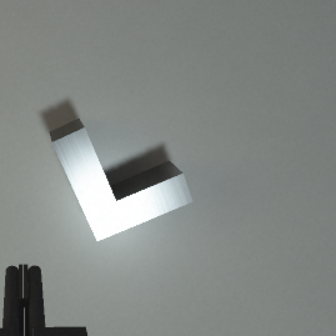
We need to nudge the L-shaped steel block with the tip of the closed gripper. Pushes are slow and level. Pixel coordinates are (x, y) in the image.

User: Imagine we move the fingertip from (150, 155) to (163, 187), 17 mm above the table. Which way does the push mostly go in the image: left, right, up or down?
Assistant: down

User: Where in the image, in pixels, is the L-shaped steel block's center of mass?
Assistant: (111, 185)

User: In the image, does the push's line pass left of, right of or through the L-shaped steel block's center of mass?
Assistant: Right of it

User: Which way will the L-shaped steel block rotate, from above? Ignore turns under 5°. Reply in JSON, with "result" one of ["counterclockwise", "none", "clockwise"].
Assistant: {"result": "clockwise"}
